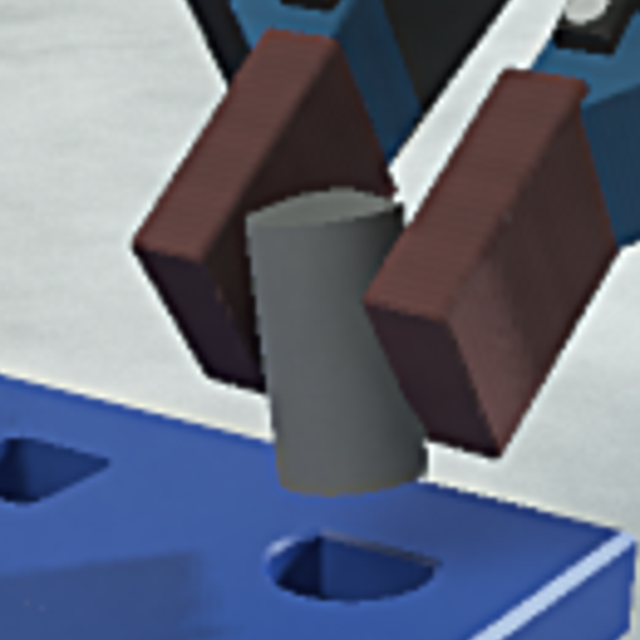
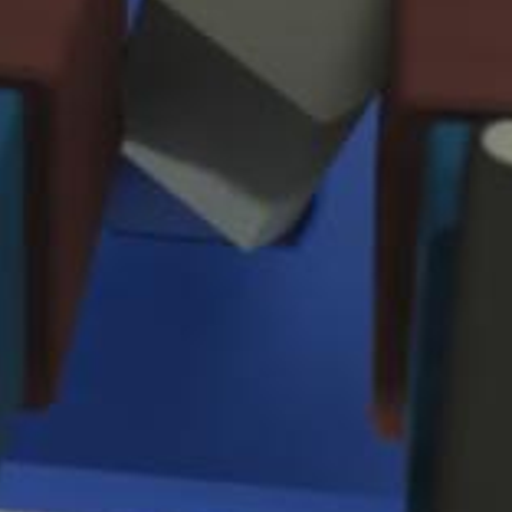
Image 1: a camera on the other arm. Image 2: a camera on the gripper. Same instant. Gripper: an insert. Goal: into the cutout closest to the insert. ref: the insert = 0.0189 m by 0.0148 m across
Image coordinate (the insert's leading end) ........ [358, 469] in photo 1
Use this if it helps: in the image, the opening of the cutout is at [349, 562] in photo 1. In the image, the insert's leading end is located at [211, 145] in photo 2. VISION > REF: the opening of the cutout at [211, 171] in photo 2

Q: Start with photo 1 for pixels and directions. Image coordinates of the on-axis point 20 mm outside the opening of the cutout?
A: [352, 401]

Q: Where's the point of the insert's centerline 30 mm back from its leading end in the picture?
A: [330, 206]

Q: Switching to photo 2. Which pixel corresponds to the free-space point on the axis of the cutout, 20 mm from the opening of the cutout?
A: [212, 84]

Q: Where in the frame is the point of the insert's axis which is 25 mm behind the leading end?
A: [264, 28]

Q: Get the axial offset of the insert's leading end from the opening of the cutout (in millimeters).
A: 11 mm

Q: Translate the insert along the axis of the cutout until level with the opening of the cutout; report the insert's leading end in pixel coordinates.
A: [211, 190]

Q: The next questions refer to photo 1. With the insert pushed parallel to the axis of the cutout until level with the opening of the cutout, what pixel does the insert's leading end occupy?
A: [356, 557]

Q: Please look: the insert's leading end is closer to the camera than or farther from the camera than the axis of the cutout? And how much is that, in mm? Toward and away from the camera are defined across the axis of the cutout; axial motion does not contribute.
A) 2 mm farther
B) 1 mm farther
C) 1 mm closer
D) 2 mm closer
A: A

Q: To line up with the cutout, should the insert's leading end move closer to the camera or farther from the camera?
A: Closer

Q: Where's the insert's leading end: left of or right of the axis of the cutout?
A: Right

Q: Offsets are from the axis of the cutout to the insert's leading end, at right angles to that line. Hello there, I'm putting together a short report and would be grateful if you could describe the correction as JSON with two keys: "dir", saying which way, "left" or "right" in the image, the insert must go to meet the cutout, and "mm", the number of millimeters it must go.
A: {"dir": "left", "mm": 1}

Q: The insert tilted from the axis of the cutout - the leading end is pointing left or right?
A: Right

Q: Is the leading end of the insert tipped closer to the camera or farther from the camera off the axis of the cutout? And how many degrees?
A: Closer, 5 degrees

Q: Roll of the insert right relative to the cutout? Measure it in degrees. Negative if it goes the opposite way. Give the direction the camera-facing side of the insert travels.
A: -32

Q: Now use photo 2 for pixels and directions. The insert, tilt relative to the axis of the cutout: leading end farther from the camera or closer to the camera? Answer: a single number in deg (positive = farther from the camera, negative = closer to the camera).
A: 1

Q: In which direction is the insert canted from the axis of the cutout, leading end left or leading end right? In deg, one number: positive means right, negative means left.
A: -9

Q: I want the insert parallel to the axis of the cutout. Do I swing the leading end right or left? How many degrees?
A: Right, 9 degrees
